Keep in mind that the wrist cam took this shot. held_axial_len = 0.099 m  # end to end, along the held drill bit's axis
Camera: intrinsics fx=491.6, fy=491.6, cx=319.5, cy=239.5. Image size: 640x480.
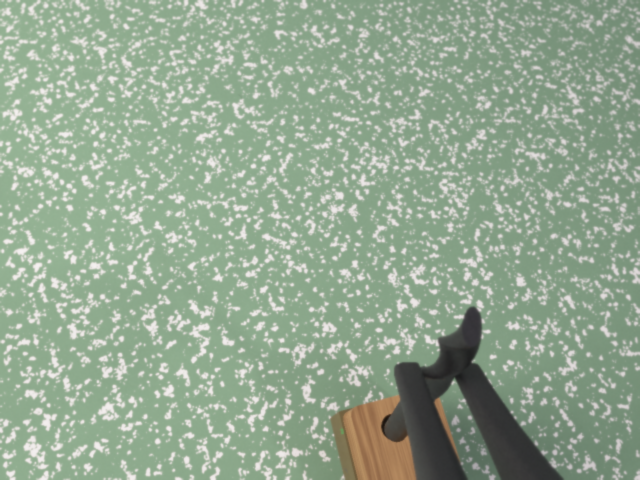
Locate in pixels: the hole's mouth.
[393, 427]
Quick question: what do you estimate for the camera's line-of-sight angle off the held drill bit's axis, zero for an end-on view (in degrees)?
13.7°
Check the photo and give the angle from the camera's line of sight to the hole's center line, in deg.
11.8°
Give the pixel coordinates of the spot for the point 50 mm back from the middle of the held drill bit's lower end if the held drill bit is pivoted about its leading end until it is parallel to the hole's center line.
[434, 423]
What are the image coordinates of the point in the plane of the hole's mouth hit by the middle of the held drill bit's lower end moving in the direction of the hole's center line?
[384, 432]
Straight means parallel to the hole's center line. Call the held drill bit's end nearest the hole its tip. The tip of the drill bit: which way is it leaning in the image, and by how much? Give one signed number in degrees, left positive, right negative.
-2.8°
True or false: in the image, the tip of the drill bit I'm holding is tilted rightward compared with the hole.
True
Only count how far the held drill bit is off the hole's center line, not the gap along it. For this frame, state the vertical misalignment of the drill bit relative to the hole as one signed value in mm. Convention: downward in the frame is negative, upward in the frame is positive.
-2.1 mm
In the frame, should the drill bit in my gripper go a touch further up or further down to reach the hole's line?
up
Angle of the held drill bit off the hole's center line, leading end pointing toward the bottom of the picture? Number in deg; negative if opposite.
8.5
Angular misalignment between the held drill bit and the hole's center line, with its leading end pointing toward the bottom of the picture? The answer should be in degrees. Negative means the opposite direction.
8.5
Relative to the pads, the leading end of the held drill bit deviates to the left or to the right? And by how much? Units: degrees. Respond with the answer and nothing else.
Left, 0.7°
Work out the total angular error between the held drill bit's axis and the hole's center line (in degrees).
8.9°
